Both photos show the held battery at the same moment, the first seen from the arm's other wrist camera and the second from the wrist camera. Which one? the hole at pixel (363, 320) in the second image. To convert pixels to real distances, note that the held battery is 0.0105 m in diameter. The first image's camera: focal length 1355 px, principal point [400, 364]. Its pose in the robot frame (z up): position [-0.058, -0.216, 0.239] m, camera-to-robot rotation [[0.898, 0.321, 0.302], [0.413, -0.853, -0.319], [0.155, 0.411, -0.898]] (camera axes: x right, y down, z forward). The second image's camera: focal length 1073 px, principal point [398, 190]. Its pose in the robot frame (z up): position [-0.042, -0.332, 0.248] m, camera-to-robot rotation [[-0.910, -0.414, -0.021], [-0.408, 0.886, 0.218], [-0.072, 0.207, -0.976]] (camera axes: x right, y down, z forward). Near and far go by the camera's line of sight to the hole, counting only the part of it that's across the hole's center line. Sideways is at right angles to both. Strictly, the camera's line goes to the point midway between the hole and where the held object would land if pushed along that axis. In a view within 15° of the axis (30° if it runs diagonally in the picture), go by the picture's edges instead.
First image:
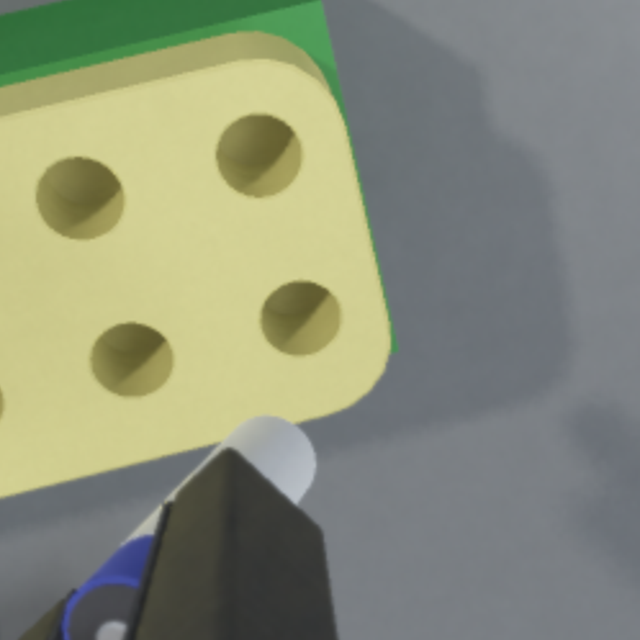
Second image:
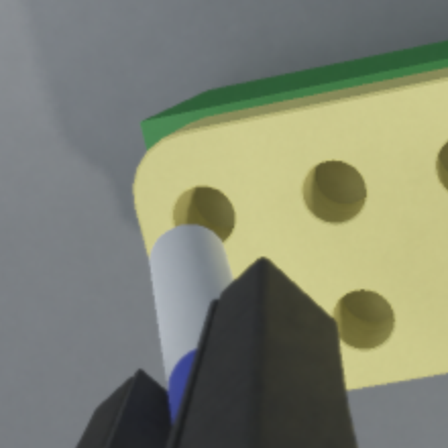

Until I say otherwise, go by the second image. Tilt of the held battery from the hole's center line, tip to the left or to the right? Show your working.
Tip at [187, 258]
10 mm back along its center line: [194, 288]
If it were straight, that would be at [167, 278]
The difference has a component of 27.9 px to the right
At about 7.65 px/mm, that's 27.9 / 7.65 = 3.6 mm
Its back end leans asin(3.6 / 10) = 21° that way, so its tip points to the left
Final answer: left
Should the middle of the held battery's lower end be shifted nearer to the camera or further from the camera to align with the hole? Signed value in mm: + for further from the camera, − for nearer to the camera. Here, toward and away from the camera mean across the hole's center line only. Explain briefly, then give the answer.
The second image: tip at [187, 258], hole at [363, 320]
The first image: tip at [271, 459], hole at [80, 200]
Let g be the gap along the axis, d the offset away from the second image's camera, and s the offset to the right in the second image
s ≈ -28.3 mm
In the second image it looks -0.8 mm out along the axis: 0.34 g + 0.92 d + 0.21 s = -0.8
In the first image it looks 24.0 mm out along the axis: 0.31 g - 0.92 d - 0.25 s = 24.0
Solving: g = 34.0 mm, d = -7.0 mm
Final answer: +7.0
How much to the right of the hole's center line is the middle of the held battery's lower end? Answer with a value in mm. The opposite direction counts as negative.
-28.3
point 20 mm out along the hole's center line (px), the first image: [70, 253]
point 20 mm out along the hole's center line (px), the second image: [349, 362]
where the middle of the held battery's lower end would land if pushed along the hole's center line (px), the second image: [240, 204]
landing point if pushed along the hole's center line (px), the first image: [253, 338]
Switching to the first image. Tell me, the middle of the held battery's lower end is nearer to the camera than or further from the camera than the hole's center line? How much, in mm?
further, 19.1 mm
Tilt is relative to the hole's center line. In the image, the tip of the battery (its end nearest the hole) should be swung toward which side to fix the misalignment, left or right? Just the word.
left
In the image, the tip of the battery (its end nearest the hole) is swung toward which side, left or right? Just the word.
right
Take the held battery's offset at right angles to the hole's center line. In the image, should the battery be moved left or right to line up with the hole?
Left
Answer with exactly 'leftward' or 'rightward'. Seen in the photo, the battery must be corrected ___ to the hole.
leftward
